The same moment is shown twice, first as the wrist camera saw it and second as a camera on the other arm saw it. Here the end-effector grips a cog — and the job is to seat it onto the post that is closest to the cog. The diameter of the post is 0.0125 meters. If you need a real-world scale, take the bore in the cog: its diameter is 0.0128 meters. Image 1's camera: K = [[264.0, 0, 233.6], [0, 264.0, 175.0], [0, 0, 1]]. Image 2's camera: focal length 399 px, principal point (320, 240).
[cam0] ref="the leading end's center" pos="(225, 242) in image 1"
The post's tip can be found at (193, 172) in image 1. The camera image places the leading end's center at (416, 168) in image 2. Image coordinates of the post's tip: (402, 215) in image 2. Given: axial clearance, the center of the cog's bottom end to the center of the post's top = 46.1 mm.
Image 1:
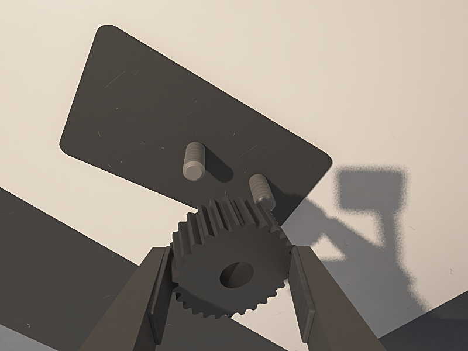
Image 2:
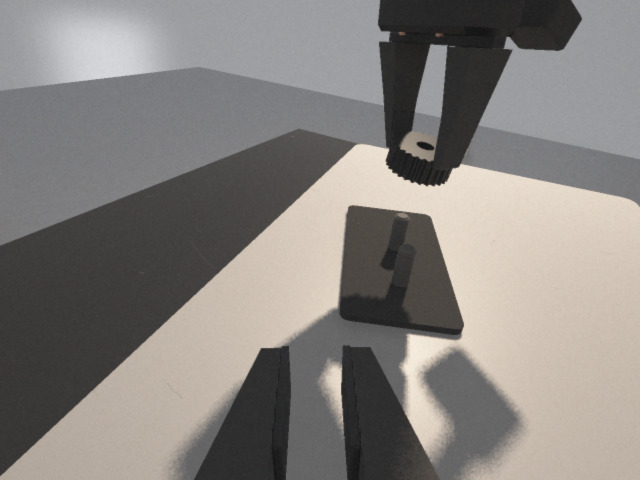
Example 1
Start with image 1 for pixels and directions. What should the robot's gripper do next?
Tilt the cog's back end 9° left, pivoting on its leading end. Move the cog 15 mm left and 9 mm to the near side. Then push it straight on.
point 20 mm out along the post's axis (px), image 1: (192, 192)
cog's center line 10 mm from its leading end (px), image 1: (231, 259)
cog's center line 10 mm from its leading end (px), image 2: (421, 156)
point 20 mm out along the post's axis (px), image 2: (407, 192)
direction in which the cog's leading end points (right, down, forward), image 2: [-0.18, 0.76, 0.62]
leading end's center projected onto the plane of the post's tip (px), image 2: (403, 225)
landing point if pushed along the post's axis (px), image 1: (220, 186)
